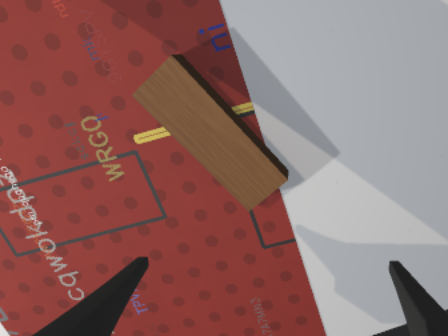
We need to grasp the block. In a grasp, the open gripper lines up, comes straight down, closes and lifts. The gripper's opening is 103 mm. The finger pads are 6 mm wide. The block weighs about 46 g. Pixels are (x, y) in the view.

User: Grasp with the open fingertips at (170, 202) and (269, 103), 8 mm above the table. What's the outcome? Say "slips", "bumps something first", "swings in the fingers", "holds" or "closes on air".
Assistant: holds
